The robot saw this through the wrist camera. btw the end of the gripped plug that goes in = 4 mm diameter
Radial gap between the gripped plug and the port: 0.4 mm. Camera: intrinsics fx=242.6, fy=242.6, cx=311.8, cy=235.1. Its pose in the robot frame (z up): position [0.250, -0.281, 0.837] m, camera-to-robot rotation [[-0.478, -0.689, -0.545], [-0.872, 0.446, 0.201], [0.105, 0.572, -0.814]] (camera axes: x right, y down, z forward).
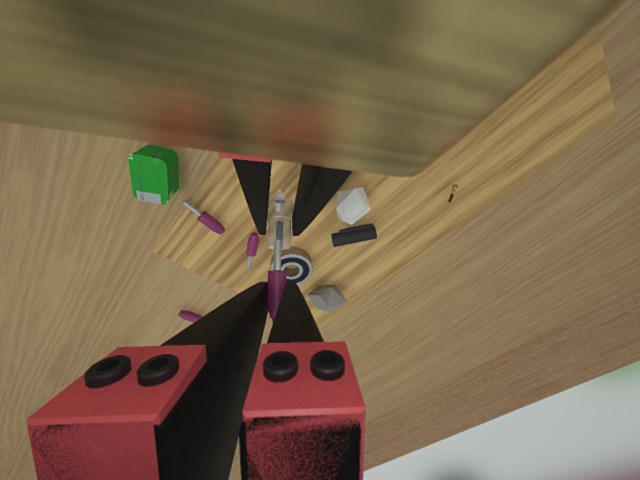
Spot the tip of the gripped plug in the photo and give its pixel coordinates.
(277, 239)
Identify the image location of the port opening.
(279, 247)
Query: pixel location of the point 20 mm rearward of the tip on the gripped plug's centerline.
(277, 274)
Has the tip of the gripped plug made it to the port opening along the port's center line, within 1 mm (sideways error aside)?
Yes
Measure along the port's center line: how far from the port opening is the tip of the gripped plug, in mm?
0 mm
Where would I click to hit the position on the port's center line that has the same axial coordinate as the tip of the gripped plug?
(279, 248)
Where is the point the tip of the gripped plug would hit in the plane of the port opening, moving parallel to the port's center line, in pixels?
(277, 239)
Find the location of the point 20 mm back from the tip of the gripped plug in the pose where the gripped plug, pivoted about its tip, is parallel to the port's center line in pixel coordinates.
(277, 274)
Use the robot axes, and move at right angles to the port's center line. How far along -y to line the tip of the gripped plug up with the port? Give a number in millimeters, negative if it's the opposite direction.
-10
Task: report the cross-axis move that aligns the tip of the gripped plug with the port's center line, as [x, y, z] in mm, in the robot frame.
[-16.6, 9.9, -16.9]
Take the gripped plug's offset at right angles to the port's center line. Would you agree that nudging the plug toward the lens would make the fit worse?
Yes
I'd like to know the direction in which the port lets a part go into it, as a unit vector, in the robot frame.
[0.55, -0.37, -0.75]
